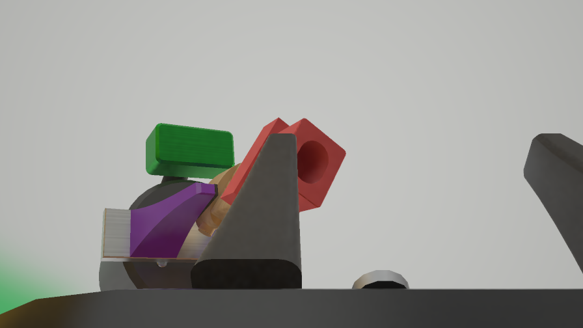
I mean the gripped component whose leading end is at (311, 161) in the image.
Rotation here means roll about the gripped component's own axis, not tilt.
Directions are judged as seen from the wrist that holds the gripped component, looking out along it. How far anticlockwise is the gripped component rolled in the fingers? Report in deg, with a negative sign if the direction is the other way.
30

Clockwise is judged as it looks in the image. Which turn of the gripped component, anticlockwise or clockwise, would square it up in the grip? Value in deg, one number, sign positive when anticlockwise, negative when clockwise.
30

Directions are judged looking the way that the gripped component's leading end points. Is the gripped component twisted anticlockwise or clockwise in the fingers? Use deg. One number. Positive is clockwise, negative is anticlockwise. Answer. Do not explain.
-30

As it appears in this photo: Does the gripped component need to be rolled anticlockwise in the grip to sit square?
Yes
